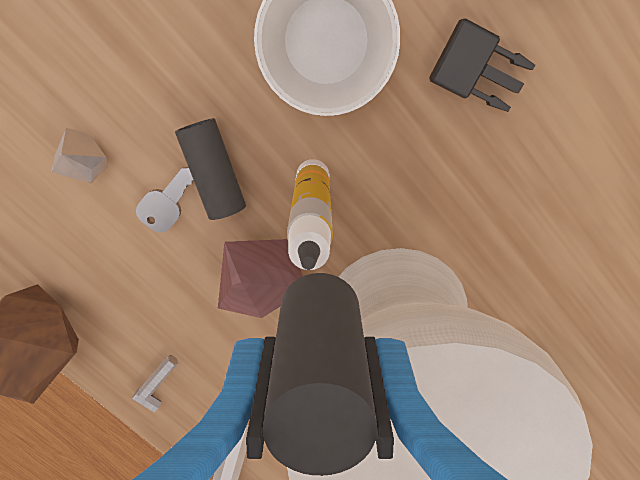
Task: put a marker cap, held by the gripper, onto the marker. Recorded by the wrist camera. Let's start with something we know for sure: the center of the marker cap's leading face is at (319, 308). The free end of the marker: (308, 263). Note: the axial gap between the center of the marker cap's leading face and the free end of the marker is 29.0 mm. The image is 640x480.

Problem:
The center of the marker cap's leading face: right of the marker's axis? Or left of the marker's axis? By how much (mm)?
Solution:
right, 3.3 mm
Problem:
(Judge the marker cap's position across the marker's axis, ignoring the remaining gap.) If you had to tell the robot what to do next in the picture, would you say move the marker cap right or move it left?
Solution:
I'd say move it left.
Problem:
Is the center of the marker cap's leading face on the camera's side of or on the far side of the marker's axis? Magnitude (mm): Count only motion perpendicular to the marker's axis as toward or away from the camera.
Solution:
camera's side, 1.1 mm
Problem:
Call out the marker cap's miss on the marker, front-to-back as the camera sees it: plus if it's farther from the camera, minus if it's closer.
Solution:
-1.1 mm
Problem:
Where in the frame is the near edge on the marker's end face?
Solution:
(308, 256)
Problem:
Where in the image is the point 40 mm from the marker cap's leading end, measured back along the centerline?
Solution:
(319, 422)
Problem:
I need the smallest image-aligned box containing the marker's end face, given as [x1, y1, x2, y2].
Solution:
[301, 256, 315, 269]
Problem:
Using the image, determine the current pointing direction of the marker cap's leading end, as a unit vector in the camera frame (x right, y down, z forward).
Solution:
[0.00, -0.35, 0.94]
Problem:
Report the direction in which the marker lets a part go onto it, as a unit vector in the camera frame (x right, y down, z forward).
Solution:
[0.00, -0.36, 0.93]
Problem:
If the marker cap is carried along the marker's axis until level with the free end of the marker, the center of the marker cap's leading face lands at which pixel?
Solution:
(319, 260)
